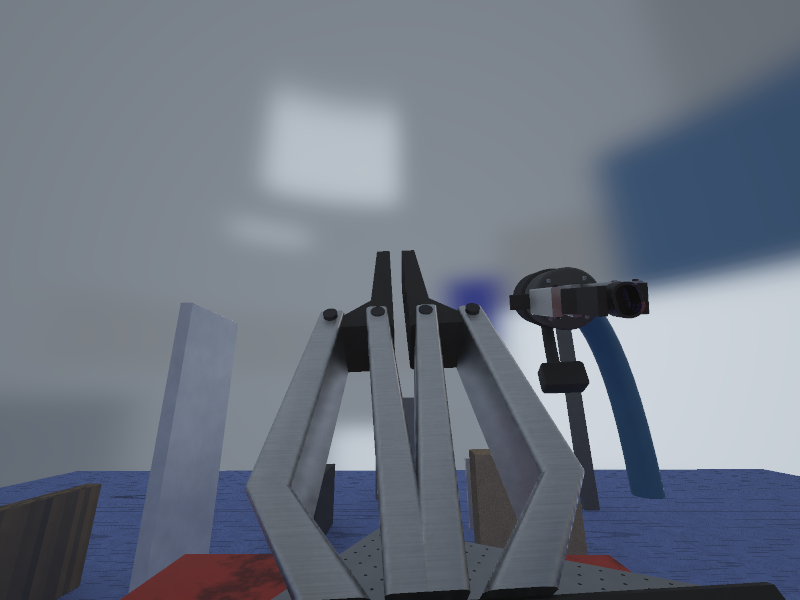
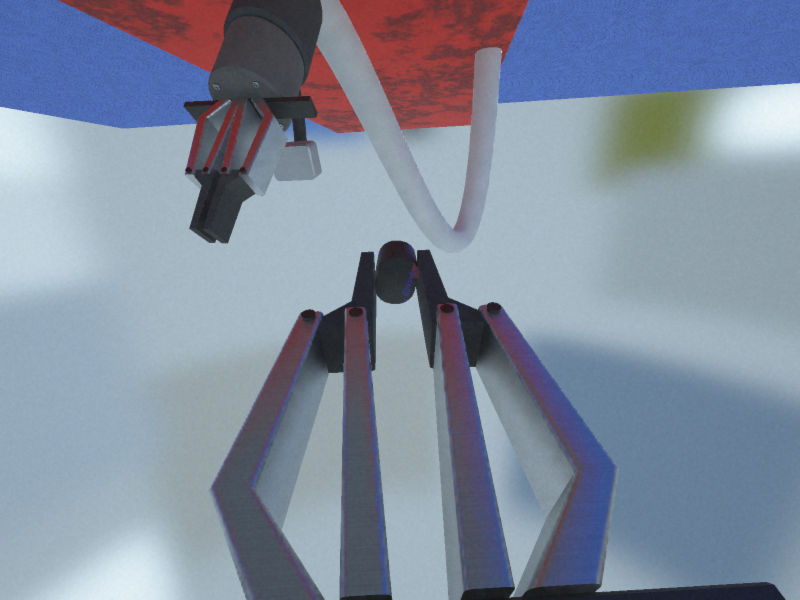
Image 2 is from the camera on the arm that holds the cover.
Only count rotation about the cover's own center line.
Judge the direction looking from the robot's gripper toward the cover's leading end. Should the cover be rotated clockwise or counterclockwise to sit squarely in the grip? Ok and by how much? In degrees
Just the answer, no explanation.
12° counterclockwise
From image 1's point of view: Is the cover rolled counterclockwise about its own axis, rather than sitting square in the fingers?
yes
